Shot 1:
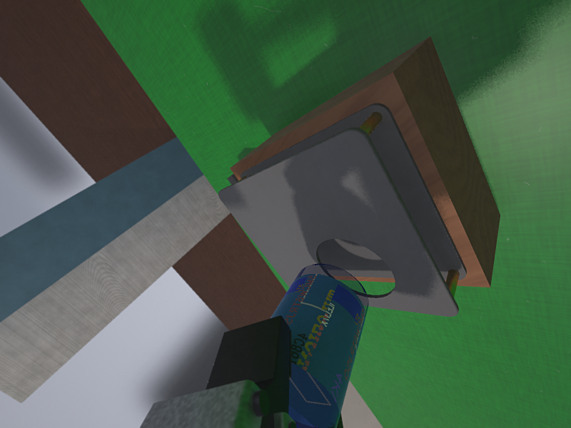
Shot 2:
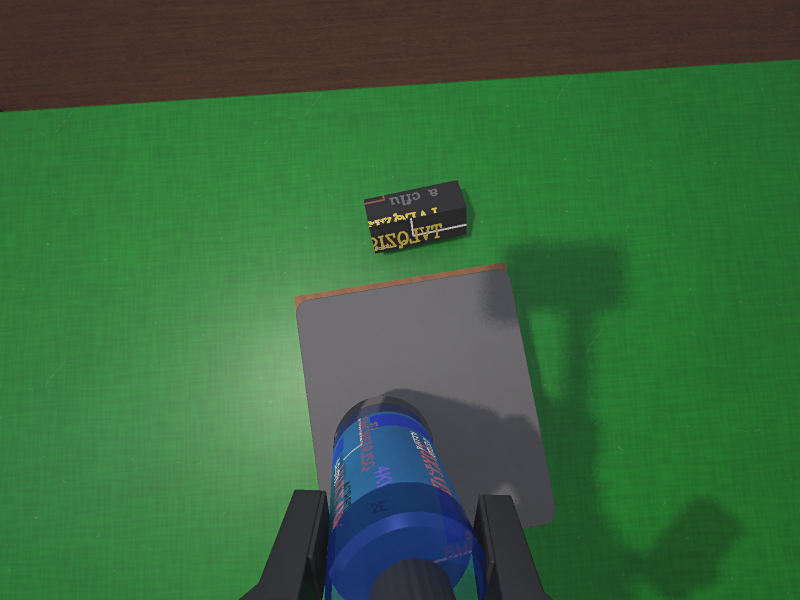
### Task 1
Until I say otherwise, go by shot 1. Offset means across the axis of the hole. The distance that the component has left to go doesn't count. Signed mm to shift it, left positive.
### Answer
-3.9 mm
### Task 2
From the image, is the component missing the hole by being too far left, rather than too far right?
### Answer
Yes
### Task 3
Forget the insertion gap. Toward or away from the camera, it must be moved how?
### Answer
Toward the camera
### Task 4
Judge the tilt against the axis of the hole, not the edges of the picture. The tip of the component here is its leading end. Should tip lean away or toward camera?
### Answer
toward
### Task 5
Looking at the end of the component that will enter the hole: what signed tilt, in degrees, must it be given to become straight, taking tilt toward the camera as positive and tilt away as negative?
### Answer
15°
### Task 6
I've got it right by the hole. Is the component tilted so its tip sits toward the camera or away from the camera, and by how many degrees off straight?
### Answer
Tip away from the camera, 15°
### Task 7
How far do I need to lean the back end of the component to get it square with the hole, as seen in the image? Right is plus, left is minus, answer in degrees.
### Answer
-5°
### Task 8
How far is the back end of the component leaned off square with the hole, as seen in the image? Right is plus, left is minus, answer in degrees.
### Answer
5°
